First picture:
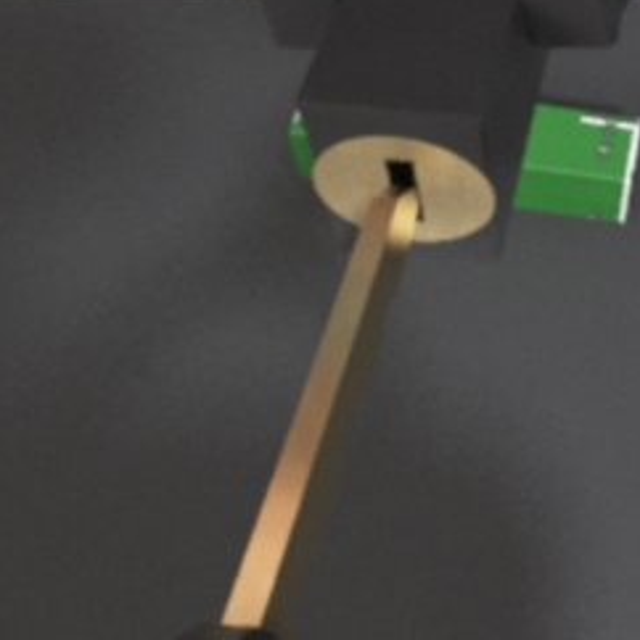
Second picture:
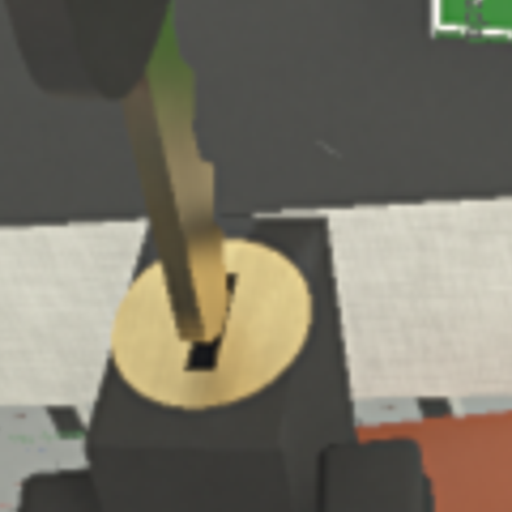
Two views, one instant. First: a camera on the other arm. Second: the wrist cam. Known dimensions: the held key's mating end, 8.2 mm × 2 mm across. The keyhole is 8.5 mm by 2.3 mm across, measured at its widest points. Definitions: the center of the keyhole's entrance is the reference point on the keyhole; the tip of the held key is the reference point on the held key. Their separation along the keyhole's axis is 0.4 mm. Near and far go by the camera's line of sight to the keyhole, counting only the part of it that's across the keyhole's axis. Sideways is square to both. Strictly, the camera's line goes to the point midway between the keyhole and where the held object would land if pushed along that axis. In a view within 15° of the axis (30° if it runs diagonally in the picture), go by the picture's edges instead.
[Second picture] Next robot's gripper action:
It's lined up and straight, so guide it straight in.
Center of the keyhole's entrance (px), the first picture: (405, 191)
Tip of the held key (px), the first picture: (403, 195)
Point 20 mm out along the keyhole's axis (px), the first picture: (324, 438)
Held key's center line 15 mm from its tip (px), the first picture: (345, 372)
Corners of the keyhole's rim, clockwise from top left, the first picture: (383, 158), (413, 160), (425, 222), (397, 219)
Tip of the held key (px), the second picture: (211, 317)
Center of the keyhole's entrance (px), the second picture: (211, 320)
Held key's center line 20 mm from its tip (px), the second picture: (171, 136)
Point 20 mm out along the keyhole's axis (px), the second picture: (172, 140)
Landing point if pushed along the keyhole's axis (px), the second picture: (211, 320)
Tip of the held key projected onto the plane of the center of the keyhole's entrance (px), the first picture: (405, 191)
